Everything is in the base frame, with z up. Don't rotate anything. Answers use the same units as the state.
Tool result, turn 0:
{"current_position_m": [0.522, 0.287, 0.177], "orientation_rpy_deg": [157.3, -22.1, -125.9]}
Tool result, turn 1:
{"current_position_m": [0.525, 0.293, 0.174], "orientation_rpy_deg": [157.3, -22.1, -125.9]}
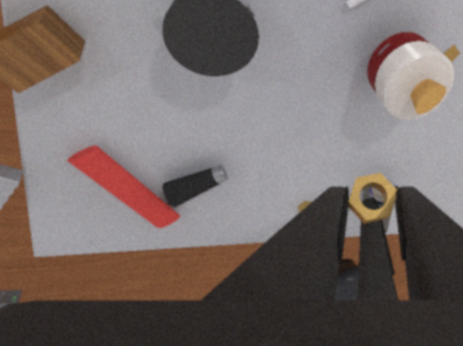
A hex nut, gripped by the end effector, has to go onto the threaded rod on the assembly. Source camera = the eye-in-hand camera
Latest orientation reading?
[157.3, -22.1, -125.9]
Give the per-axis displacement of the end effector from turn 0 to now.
[0.003, 0.006, -0.003]
